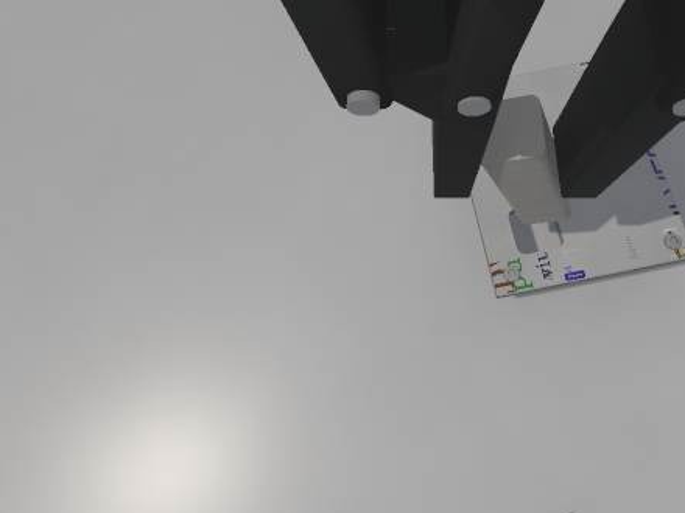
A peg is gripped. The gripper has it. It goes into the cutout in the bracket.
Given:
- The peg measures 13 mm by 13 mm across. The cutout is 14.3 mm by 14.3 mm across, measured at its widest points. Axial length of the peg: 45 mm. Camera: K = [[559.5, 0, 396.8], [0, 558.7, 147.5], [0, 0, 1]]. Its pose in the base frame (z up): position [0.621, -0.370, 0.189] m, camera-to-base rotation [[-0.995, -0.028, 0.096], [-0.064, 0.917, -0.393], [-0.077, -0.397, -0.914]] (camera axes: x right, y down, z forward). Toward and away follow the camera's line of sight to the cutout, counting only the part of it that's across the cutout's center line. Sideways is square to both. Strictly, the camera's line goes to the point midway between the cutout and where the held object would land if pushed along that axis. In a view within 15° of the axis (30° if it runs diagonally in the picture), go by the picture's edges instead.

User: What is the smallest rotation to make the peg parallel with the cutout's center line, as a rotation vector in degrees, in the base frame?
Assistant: [1, -17, 0]
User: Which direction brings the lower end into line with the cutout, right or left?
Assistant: Right
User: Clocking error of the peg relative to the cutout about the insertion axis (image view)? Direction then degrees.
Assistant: CW 10 deg
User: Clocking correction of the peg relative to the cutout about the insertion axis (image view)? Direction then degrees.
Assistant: CCW 10 deg
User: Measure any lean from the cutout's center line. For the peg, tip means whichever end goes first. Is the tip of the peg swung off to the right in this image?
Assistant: Yes.
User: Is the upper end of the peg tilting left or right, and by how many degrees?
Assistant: Left, 15 degrees
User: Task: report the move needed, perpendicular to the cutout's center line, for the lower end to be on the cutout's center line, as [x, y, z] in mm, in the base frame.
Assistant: [-2.0, 0.5, 0.0]
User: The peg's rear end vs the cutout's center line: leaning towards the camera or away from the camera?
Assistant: Towards
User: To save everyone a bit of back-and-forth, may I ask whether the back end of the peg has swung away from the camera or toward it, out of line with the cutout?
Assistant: Toward
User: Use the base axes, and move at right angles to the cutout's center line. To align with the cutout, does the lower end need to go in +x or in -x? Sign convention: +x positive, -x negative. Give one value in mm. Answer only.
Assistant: -2
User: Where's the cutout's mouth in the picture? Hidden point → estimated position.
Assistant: x=535, y=228
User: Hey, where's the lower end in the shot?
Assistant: x=543, y=198
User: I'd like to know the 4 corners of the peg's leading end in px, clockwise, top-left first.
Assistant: x=516, y=178, x=565, y=171, x=572, y=219, x=520, y=225
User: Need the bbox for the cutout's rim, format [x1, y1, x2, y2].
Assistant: [506, 201, 565, 255]
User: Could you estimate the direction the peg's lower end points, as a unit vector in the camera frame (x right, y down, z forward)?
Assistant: [0.37, 0.37, 0.85]
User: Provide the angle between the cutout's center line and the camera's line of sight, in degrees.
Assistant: 18°
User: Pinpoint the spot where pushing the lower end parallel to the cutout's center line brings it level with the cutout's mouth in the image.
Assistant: x=528, y=226
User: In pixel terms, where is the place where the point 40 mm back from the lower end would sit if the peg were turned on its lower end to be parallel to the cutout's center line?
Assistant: x=576, y=133
